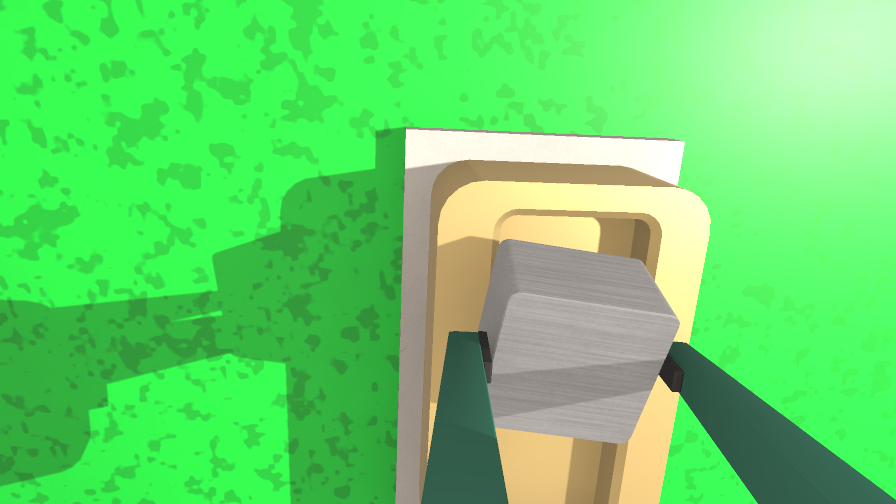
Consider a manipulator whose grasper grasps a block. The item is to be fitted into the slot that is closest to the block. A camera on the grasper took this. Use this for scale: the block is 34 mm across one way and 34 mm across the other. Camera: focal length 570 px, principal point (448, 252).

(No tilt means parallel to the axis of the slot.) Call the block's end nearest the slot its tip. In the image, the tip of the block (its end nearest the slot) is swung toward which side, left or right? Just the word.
right

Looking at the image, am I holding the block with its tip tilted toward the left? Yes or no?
No

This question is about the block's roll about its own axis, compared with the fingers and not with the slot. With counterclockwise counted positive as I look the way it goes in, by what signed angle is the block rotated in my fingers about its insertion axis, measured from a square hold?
-7°

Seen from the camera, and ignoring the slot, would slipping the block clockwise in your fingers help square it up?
No

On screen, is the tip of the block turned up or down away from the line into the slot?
up

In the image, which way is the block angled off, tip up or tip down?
Tip up

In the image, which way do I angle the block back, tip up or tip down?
Tip down

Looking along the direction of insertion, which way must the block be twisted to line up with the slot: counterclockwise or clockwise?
counterclockwise

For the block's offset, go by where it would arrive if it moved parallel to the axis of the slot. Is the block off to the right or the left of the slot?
It's off to the left.

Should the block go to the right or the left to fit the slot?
It should go to the right.

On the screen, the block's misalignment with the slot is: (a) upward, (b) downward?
(b) downward

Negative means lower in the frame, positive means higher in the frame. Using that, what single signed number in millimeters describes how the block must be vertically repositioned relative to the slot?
+3 mm

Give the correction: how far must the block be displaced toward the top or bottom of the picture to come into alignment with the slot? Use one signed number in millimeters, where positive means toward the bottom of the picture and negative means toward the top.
-3 mm
